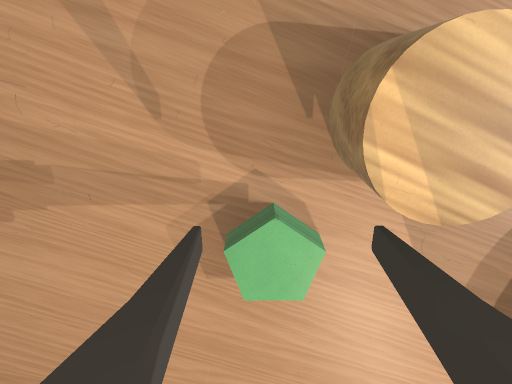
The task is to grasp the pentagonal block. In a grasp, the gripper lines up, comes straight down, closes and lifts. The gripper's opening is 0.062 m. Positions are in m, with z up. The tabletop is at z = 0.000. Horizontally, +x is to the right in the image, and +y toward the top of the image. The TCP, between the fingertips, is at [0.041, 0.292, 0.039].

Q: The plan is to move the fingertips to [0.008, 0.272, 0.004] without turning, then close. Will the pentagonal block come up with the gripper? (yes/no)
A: no

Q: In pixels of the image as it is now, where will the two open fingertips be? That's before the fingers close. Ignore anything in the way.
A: [149, 237] and [273, 236]

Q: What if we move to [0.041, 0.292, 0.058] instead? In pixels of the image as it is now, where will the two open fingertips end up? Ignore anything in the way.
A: [189, 267] and [393, 266]

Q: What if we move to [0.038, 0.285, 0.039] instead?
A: [193, 253] and [361, 252]

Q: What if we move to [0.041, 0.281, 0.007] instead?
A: [215, 223] and [345, 223]

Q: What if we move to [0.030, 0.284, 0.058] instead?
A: [155, 289] and [353, 288]

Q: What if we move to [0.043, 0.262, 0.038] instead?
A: [210, 301] and [364, 301]

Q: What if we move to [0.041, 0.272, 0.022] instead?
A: [211, 258] and [352, 257]

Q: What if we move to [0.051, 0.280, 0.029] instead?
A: [232, 249] and [384, 249]
